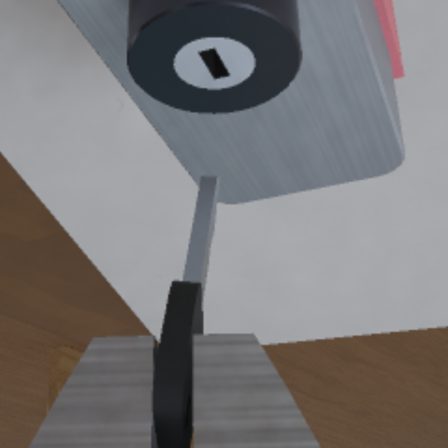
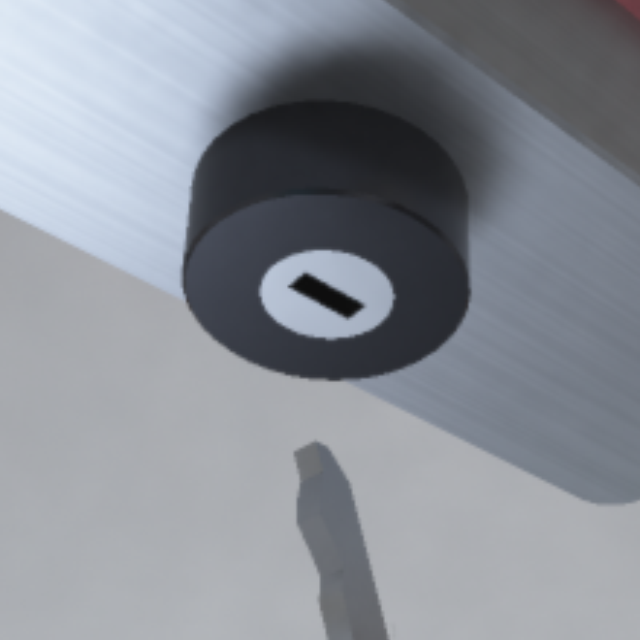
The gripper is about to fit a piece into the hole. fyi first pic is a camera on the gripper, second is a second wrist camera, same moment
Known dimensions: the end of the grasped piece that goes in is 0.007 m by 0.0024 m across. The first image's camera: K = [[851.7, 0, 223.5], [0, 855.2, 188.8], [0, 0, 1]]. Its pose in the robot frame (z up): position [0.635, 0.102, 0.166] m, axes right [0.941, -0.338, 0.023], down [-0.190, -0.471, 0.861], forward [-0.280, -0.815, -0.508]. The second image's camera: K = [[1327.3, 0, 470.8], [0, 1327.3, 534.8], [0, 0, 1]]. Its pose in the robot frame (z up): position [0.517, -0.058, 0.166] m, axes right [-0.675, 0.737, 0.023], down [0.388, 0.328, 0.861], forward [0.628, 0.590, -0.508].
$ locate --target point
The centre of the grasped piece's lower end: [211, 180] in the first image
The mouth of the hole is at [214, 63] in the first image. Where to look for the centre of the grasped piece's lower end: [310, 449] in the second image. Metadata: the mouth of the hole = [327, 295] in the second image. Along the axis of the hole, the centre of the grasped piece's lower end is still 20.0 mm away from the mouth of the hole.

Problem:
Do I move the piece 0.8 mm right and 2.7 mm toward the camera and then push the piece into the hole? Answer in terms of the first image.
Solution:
Not yet. Tilt the piece's rear end 7° right and 15° away from the camera, pivoting on its tip. Roll it 19° counterclockwise, as seen from its rear end. Then make that move, and guide it straight in.
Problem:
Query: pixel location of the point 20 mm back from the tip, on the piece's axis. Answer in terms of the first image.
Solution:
[194, 283]
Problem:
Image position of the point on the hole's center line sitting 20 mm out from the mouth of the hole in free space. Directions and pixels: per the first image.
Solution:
[216, 170]
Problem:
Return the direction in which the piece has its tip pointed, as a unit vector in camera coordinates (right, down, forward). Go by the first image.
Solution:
[0.10, -0.70, 0.71]
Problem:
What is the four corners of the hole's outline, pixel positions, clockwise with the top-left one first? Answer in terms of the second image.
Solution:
[287, 286], [305, 271], [366, 305], [348, 319]
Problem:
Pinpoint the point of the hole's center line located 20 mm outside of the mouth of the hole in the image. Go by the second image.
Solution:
[320, 466]
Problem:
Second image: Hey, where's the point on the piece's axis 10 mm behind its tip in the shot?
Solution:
[335, 552]
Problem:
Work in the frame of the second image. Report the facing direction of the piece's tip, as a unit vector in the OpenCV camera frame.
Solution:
[-0.25, -0.91, 0.34]
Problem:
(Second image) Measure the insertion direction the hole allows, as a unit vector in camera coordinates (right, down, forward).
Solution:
[-0.02, -0.86, 0.51]
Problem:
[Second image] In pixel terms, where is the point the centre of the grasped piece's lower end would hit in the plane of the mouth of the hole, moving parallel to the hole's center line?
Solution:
[318, 276]
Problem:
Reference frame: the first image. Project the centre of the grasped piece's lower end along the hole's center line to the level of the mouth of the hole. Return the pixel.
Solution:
[209, 74]
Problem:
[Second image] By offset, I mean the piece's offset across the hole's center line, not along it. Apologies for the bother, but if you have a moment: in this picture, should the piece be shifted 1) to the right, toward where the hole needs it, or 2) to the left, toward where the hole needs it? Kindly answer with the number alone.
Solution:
1
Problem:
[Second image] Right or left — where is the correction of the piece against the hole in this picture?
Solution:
Right
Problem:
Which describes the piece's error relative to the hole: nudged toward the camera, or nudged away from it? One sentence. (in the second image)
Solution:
It's nudged toward the camera.
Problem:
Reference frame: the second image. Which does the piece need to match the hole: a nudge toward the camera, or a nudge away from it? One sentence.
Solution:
It needs a nudge away from the camera.
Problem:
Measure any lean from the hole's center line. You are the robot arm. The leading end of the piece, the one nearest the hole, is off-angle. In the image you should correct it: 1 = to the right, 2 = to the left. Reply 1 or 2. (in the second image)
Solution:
1
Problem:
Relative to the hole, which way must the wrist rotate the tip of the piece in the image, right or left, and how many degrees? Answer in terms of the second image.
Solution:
Right, 15 degrees
